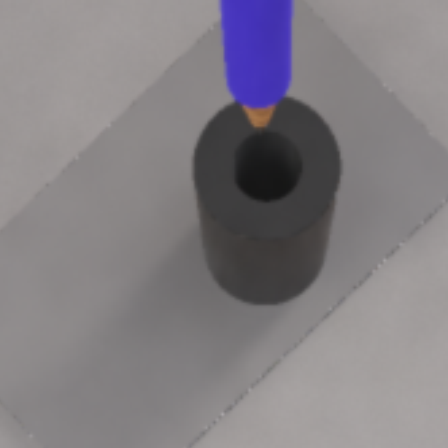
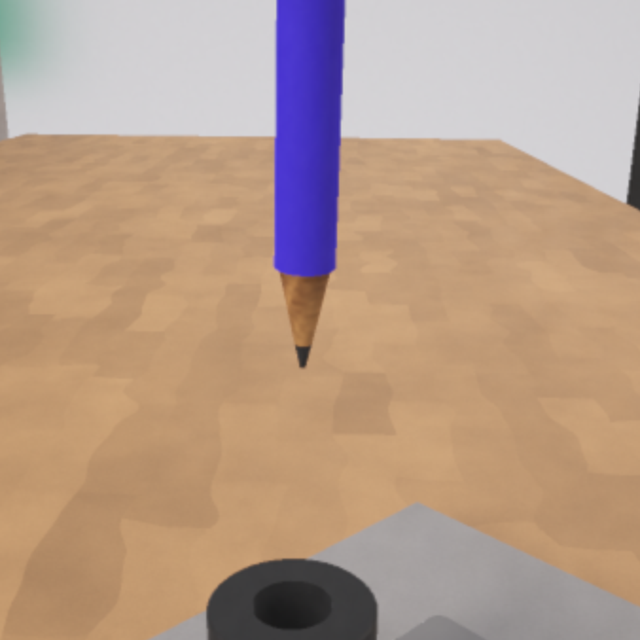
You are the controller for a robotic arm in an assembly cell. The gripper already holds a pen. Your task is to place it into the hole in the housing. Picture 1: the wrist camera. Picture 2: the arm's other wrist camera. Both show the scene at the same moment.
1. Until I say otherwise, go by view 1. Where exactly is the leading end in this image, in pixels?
(260, 131)
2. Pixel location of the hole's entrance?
(266, 166)
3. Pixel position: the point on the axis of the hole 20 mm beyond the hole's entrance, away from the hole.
(267, 116)
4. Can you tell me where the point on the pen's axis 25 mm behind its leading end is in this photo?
(257, 33)
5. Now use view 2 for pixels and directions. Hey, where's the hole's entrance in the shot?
(292, 604)
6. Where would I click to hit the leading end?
(302, 367)
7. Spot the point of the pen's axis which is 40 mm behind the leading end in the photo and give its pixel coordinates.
(309, 70)
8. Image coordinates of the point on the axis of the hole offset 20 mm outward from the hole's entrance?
(292, 481)
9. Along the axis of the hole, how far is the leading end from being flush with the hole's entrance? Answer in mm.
33.9 mm
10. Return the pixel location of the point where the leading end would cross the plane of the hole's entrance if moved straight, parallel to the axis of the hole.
(301, 573)
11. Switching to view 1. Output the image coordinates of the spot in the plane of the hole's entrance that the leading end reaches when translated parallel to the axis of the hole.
(259, 213)
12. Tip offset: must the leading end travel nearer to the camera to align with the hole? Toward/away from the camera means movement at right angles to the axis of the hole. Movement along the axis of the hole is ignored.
No
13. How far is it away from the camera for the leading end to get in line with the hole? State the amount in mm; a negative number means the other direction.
7.8
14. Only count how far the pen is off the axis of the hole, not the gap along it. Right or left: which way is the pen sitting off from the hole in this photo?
left
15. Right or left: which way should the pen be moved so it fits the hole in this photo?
right
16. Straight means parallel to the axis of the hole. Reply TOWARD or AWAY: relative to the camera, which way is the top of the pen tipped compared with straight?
AWAY
